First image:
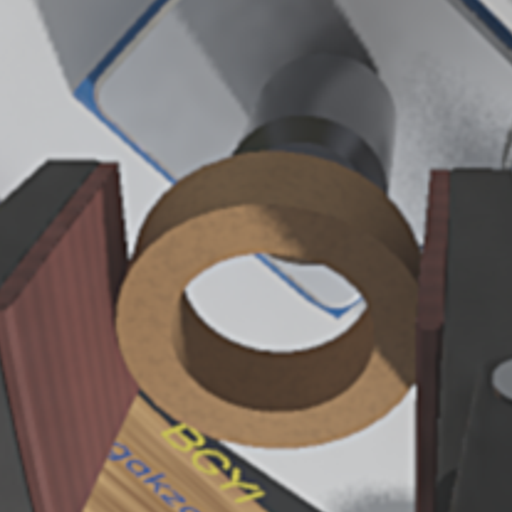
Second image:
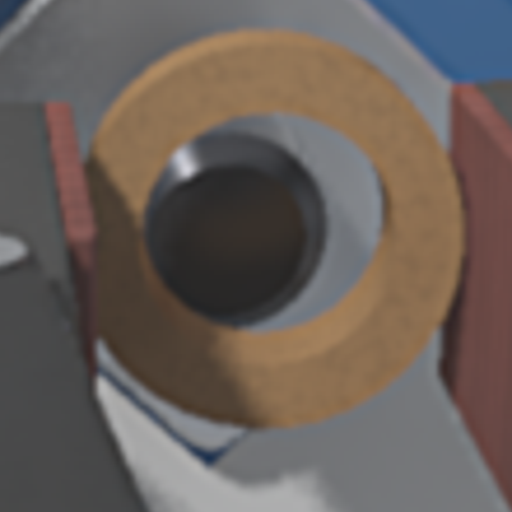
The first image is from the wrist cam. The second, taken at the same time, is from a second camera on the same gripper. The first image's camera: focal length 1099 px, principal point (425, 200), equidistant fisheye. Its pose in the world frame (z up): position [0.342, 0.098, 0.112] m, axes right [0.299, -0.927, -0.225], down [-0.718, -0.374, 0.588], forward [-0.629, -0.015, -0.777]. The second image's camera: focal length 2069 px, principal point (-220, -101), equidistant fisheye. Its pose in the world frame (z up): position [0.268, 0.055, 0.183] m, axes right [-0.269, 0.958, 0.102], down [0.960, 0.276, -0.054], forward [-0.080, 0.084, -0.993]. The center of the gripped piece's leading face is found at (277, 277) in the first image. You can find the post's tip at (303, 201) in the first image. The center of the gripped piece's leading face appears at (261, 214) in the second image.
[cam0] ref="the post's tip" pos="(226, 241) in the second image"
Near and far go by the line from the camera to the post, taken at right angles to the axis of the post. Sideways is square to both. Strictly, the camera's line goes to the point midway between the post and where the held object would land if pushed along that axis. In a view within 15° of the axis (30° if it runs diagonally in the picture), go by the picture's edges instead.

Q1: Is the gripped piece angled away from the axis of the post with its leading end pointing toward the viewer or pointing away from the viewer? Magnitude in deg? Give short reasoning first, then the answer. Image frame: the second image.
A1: If it were straight, the gripped piece would be seen about 20° from end-on
It's seen about 12° from end-on
Its back end leans 20 - 12 = 8° toward the viewer, so its leading end points away from the viewer
Answer: away, 8°

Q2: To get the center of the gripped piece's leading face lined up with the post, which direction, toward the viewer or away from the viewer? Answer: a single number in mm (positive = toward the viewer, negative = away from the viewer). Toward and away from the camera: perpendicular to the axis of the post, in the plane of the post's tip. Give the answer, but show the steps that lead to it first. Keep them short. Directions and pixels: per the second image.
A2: The second image: leading end at (261, 214), post at (226, 241)
The first image: leading end at (277, 277), post at (303, 201)
Let g be the gap along the axis, d the offset away from the second image's camera, and s the offset to the right in the second image
s ≈ 3.1 mm
In the second image it looks -1.0 mm out along the axis: 0.34 g + 0.94 d - 0.03 s = -1.0
In the first image it looks 7.4 mm out along the axis: 0.44 g - 0.72 d + 0.53 s = 7.4
Solving: g = 7.2 mm, d = -3.6 mm
Answer: -3.6

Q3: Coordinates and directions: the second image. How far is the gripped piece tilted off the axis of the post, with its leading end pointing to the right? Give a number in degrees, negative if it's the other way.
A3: 2

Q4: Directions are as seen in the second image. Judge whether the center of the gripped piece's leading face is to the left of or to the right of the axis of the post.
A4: right
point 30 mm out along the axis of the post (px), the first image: (254, 376)
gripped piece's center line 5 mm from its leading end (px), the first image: (274, 310)
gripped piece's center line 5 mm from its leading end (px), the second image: (265, 228)
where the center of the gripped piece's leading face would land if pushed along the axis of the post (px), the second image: (249, 185)
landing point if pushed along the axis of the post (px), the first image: (287, 242)

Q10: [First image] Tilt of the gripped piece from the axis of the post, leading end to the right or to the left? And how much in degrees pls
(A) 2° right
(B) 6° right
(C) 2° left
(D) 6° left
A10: D

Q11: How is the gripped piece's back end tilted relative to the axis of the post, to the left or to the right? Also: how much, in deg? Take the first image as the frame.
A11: right, 6°
